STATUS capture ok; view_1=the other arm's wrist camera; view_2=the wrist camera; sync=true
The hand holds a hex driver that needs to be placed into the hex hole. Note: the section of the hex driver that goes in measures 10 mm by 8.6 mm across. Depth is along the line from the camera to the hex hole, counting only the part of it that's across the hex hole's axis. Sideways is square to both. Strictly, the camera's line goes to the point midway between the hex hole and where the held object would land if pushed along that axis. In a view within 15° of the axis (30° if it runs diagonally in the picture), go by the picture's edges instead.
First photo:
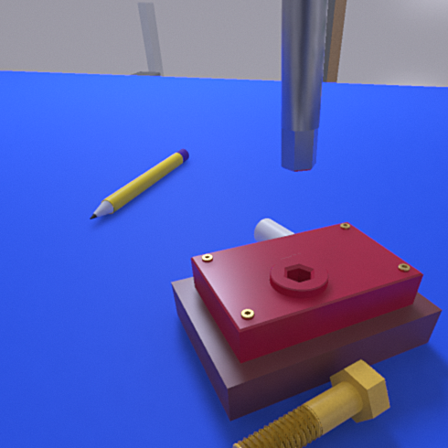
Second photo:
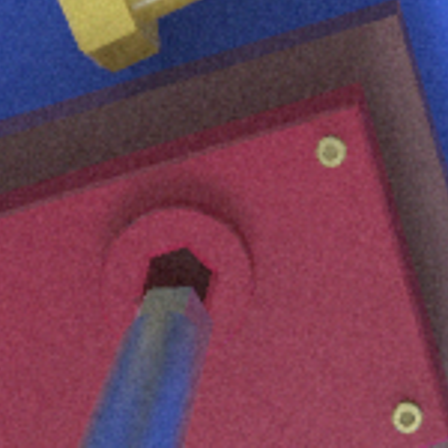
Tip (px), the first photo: (298, 166)
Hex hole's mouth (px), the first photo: (299, 272)
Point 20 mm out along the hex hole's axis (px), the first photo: (303, 221)
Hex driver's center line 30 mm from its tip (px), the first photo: (303, 24)
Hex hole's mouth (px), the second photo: (175, 285)
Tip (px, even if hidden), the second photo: (171, 323)
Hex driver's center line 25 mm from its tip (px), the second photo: (143, 410)
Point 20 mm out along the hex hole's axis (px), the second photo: (152, 335)
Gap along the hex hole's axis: 40 mm
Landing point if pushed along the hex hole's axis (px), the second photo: (214, 225)
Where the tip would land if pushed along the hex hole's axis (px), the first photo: (289, 286)
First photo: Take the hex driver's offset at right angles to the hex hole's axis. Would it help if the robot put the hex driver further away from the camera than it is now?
Yes
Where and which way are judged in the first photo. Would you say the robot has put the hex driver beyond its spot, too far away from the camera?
No
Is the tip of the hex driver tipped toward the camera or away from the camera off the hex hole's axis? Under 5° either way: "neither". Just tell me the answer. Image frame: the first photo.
neither
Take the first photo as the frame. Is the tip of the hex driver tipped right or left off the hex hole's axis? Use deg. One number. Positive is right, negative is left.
2
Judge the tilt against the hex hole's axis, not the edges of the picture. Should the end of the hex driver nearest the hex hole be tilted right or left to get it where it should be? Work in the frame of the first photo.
left
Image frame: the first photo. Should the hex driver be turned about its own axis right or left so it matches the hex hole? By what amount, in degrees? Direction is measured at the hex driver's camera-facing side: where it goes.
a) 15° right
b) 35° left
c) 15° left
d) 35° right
a
